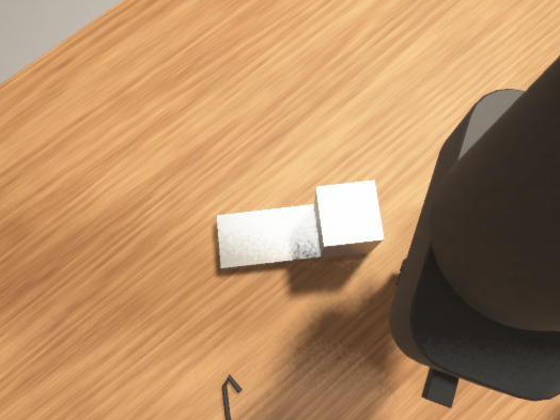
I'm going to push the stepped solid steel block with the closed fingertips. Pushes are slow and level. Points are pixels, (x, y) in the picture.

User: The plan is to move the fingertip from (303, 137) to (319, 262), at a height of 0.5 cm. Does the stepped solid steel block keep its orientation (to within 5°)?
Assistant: No.
